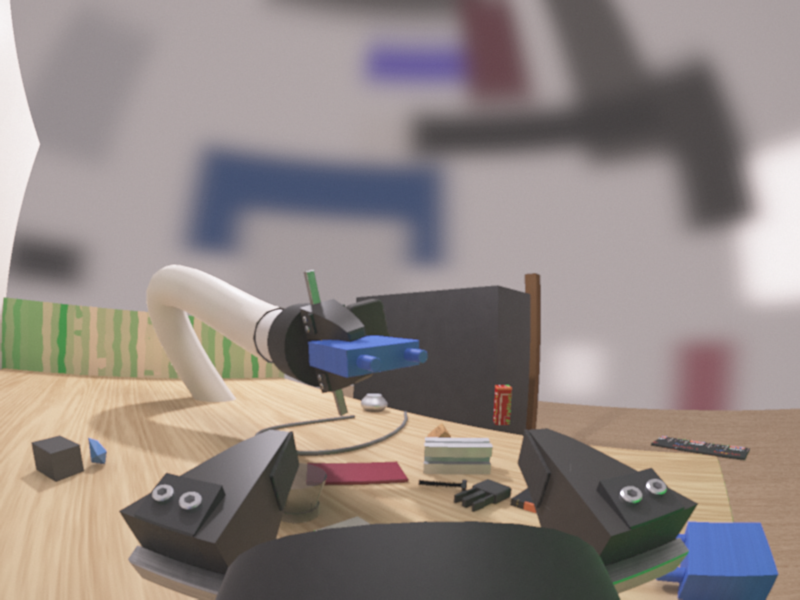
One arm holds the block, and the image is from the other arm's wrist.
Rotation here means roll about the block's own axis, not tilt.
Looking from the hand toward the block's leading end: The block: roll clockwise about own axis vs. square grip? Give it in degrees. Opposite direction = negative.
-12
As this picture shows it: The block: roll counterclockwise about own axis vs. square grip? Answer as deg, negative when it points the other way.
-12
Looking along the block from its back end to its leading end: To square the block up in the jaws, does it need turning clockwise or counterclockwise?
Clockwise
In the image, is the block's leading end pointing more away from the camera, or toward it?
Toward
